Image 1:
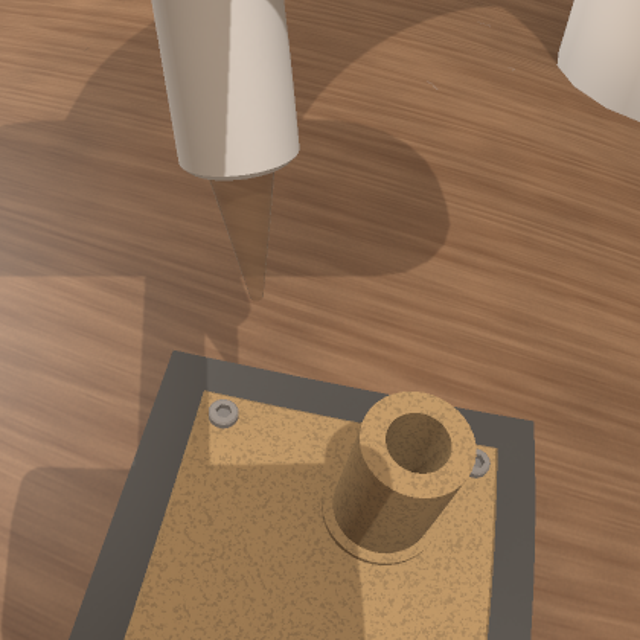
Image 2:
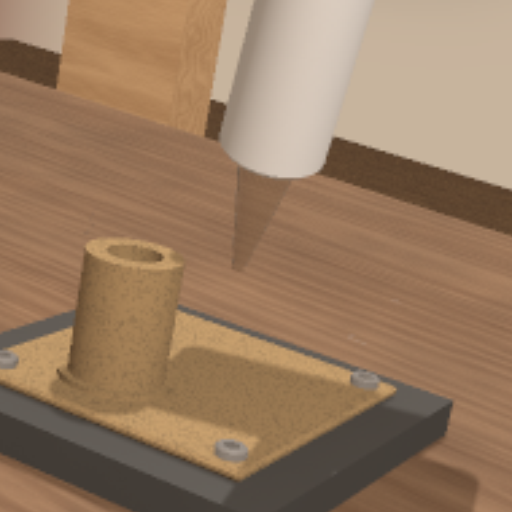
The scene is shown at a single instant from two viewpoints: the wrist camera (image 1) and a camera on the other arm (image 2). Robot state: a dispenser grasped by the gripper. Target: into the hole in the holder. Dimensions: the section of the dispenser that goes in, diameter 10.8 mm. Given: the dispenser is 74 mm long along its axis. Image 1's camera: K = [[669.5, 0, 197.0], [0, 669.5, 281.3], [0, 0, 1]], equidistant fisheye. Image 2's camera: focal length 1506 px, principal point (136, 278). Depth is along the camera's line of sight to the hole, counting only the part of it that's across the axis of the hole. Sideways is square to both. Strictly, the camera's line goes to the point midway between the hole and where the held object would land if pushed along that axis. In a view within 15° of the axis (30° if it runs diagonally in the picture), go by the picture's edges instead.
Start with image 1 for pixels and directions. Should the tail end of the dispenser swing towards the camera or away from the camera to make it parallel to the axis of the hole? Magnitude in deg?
14° towards

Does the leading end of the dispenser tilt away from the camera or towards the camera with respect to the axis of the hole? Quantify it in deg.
14° towards

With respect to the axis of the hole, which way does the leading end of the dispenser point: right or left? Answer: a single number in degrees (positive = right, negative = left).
14

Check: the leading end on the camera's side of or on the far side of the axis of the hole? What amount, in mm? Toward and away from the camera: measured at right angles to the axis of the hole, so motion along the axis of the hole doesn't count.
12.8 mm to the far side

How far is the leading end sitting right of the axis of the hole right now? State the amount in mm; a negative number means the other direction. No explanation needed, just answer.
-32.2

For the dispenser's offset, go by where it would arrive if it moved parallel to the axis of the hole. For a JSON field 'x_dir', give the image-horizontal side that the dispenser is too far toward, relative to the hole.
left
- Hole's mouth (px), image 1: (419, 442)
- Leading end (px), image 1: (256, 297)
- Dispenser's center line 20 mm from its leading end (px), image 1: (243, 185)
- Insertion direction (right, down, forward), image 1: [0.00, 0.67, 0.74]
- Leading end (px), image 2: (237, 268)
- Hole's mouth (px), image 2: (135, 253)
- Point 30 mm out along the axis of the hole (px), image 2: (159, 103)
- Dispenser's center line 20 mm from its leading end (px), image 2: (264, 173)
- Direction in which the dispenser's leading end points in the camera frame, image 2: [-0.19, 0.79, 0.59]
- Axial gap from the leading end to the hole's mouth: 8.8 mm
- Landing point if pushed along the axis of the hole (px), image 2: (229, 315)
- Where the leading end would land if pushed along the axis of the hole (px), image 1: (253, 330)

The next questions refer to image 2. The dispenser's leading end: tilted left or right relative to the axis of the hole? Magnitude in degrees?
4° left

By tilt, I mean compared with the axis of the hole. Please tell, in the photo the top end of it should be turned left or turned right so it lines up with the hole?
left
